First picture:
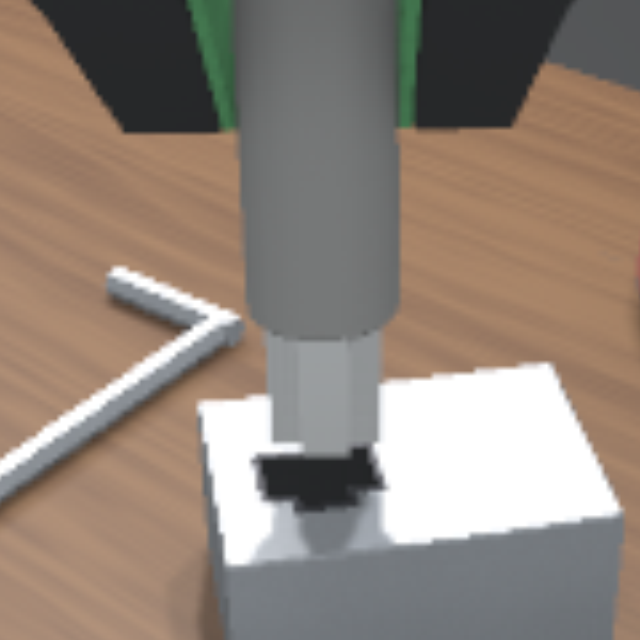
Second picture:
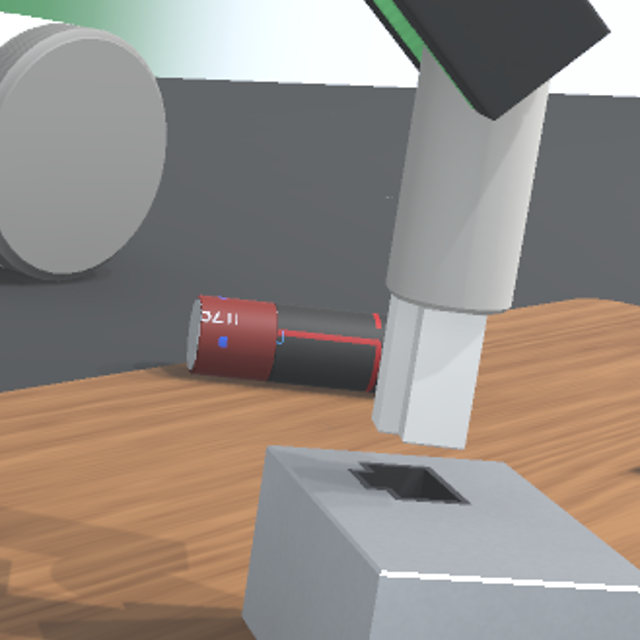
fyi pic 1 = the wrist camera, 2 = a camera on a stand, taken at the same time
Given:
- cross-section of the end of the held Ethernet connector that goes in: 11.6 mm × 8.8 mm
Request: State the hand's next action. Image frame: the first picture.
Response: Twist the held Ethernet connector 10° counterclockwise, as seen from its tail end. Move the held Ethernet connector 1.1 mm left. Then guide it straight in.
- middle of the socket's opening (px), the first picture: [317, 472]
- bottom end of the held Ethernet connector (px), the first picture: [326, 426]
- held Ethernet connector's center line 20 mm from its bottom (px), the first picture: [321, 265]
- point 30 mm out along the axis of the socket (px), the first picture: [309, 232]
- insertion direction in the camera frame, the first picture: [0.02, 0.88, 0.47]
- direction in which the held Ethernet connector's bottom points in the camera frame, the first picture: [0.02, 0.88, 0.47]
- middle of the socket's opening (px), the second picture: [413, 482]
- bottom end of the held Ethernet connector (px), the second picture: [424, 432]
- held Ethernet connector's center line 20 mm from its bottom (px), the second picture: [454, 253]
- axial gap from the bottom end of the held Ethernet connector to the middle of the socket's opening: 6.1 mm
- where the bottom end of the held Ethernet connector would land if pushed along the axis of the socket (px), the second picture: [415, 485]
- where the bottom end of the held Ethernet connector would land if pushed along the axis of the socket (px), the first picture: [328, 471]
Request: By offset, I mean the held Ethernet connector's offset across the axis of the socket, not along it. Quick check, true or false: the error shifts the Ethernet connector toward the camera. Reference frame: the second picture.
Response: True
